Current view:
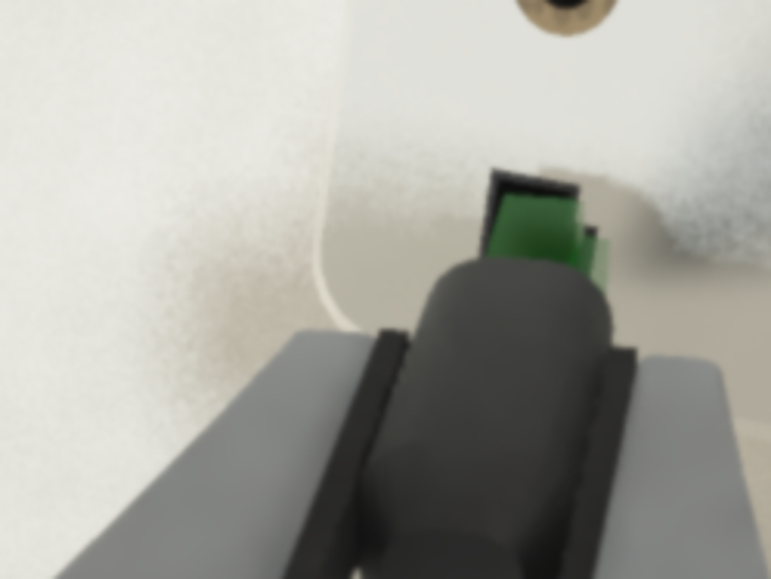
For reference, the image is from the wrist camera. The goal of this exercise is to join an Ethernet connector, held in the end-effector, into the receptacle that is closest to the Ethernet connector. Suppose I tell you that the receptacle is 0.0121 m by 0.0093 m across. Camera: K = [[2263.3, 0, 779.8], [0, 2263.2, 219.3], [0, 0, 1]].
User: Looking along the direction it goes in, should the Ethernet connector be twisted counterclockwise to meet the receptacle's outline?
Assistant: No.
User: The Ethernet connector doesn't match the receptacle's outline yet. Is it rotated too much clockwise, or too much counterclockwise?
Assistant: It's rotated too much counterclockwise.
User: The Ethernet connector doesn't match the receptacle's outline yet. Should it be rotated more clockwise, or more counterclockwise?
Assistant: It should be rotated more clockwise.
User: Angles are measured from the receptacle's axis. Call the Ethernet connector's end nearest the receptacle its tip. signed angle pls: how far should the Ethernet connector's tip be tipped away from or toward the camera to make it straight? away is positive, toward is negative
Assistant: -9.0°
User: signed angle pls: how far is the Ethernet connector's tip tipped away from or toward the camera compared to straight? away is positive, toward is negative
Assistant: +9.0°
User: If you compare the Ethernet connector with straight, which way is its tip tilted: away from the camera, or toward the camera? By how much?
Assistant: Away from the camera, 9.0 degrees
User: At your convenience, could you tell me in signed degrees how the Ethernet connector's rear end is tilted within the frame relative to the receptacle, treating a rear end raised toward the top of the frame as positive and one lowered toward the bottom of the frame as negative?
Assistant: -24.6°
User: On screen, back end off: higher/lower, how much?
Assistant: Lower, 24.6°
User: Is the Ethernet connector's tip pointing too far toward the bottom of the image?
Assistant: No
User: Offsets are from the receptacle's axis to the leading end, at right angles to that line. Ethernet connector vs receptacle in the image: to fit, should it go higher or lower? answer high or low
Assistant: high
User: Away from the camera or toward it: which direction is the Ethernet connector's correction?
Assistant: Away from the camera.
